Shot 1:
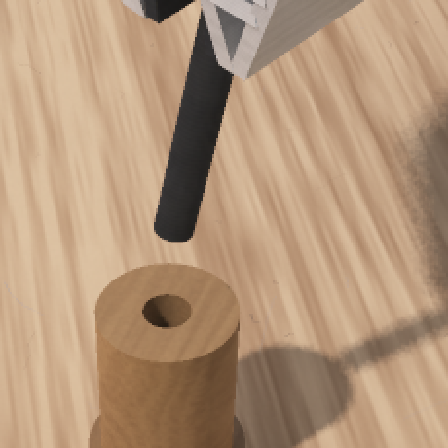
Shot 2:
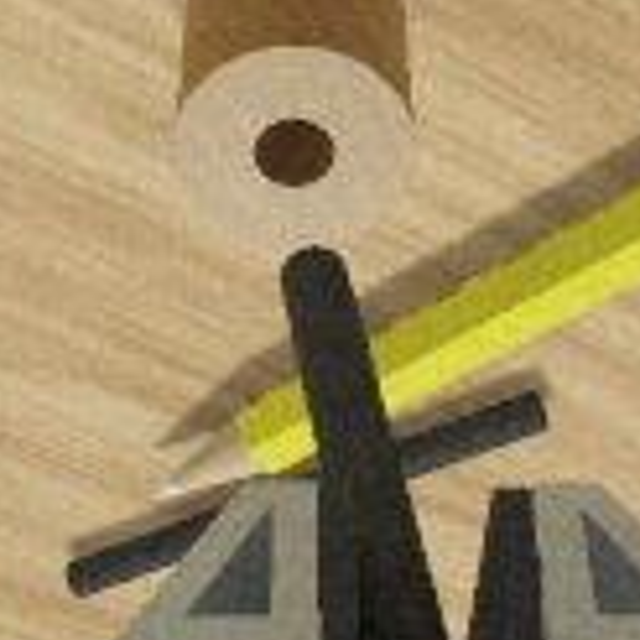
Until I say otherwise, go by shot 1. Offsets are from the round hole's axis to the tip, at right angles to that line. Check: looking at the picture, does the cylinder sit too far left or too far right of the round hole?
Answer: Too far right

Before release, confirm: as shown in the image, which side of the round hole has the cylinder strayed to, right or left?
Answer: Right

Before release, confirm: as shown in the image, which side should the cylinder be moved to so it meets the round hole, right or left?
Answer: Left

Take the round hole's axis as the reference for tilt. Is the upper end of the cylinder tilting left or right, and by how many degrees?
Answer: Right, 10 degrees

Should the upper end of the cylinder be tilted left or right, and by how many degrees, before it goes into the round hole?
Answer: Left, 10 degrees

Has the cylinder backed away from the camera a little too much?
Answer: No

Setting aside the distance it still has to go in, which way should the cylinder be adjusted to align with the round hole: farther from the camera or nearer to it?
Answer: Farther

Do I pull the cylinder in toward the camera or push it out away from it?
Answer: Push it out away from the camera, 1.3 mm.
